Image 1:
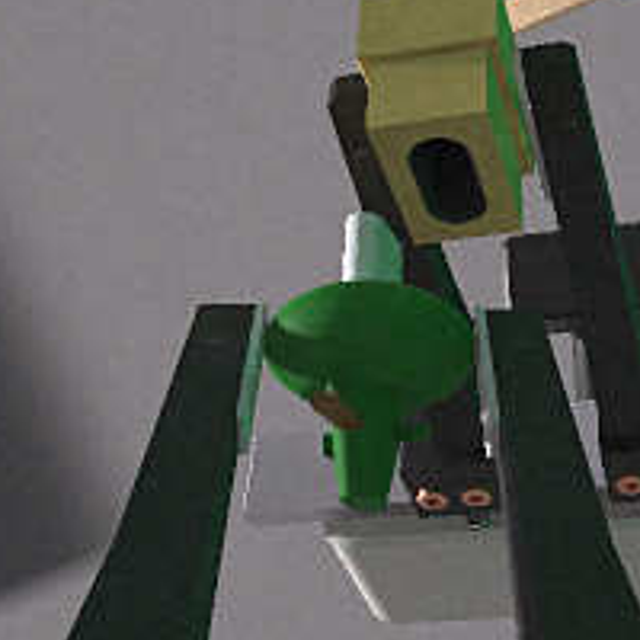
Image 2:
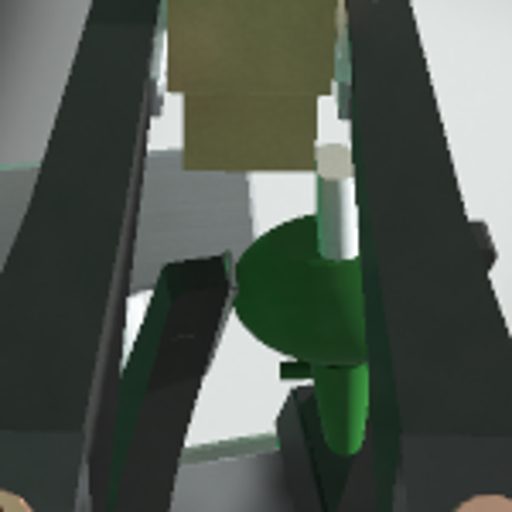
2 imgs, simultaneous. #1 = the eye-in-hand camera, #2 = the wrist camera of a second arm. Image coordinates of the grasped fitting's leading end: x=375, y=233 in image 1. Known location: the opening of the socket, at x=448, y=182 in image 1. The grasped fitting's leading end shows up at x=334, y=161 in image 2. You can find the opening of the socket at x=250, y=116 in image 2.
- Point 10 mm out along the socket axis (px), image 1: x=447, y=245
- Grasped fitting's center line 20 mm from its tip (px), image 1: x=368, y=381
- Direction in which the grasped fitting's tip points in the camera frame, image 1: [0.03, -0.93, 0.36]
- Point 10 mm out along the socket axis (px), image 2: x=248, y=185
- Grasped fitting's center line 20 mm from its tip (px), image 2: x=339, y=317
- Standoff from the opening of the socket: 4.3 mm
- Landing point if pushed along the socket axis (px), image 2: x=336, y=130
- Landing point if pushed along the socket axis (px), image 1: x=376, y=207
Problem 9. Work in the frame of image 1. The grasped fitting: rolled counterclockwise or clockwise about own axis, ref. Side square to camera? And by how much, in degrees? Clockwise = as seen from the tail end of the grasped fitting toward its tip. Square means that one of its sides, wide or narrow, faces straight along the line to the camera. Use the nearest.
17 degrees counterclockwise
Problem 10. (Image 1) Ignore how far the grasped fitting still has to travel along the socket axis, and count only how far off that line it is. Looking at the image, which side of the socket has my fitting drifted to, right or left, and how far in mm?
Left, 9.2 mm
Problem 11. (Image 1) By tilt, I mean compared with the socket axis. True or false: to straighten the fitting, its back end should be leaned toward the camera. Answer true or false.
true
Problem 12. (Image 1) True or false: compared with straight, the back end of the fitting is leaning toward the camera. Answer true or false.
false
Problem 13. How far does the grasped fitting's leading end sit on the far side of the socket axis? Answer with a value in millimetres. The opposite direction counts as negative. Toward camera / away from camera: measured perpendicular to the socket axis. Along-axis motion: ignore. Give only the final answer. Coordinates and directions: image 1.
+5.7
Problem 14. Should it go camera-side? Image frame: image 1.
Yes.
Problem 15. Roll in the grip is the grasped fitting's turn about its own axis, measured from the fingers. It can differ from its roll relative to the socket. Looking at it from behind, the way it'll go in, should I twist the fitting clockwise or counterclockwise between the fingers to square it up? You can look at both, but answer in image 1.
clockwise
